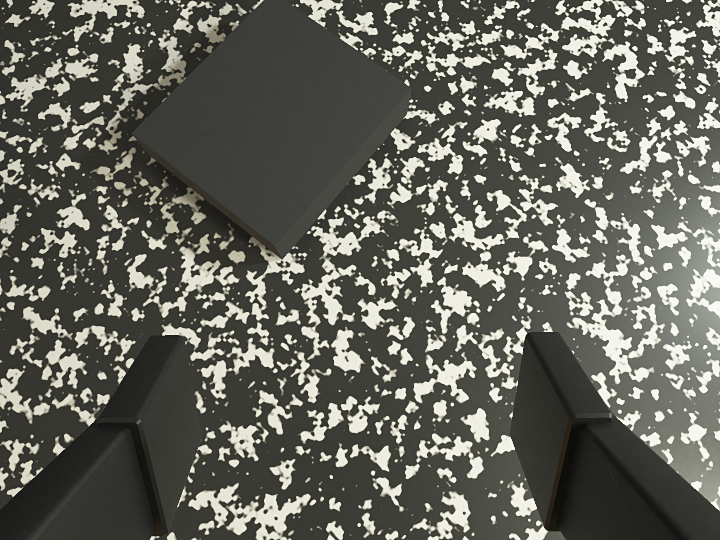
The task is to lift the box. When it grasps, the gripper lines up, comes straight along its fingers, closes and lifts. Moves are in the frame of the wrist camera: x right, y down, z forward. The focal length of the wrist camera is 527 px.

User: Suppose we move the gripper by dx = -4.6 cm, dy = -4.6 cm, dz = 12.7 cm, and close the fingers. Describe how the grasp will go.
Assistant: It slips out of the fingers as they lift.

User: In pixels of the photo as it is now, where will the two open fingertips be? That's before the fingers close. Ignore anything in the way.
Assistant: (180, 220) and (327, 220)

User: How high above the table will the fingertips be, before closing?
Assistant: 2.0 cm

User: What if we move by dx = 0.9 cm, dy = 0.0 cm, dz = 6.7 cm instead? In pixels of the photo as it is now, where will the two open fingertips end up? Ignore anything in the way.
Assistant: (284, 343) and (481, 341)

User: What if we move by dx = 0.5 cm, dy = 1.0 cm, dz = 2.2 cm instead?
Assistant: (241, 410) and (507, 408)
